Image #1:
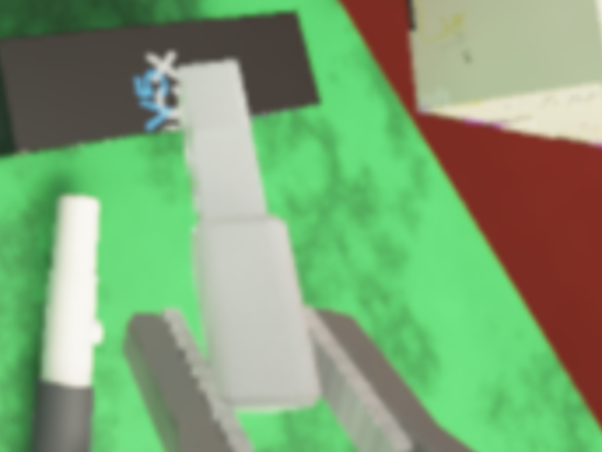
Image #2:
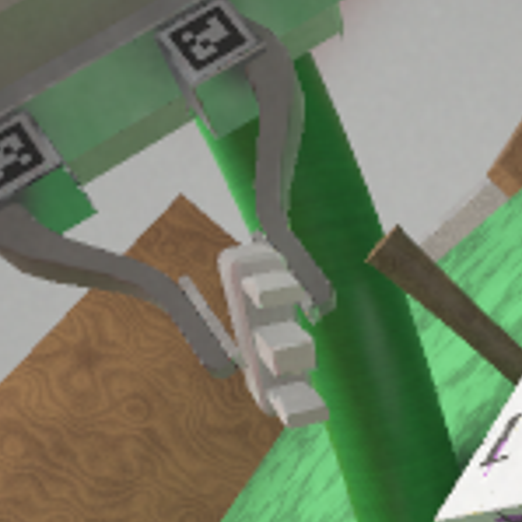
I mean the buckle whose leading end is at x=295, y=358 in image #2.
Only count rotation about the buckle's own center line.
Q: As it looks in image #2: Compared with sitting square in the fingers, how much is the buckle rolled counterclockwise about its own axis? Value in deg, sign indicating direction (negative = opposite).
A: -21

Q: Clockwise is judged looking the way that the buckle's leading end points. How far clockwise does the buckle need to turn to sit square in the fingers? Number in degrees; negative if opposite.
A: 21

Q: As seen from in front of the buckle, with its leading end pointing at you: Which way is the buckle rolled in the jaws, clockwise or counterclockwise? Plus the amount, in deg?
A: clockwise, 21 degrees

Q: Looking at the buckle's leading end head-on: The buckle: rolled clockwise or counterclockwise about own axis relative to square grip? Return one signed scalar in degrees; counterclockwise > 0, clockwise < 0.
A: -21
